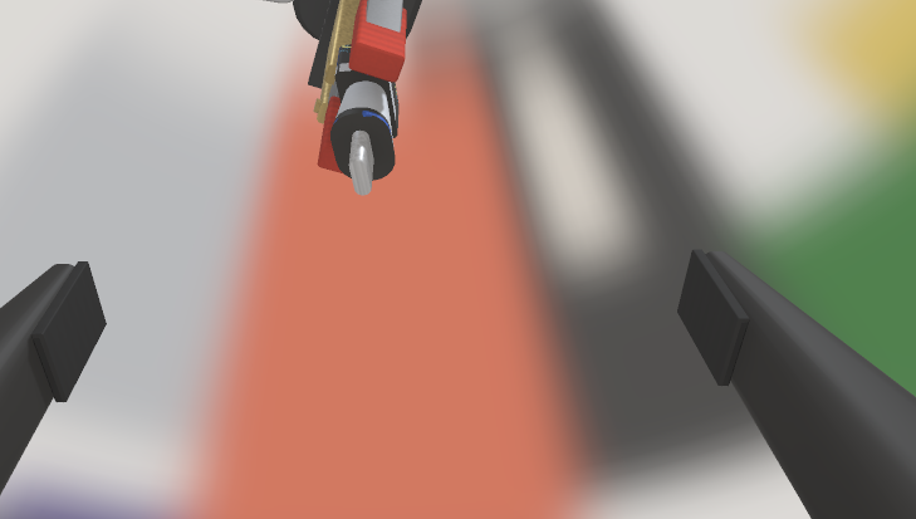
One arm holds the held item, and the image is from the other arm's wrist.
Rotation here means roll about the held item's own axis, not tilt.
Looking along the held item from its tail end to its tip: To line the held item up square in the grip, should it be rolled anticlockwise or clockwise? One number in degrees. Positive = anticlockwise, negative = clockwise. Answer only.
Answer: +26
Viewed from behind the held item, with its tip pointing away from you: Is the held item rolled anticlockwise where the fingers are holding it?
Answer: No
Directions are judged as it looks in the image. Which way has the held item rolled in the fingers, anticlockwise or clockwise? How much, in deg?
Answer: 26° anticlockwise
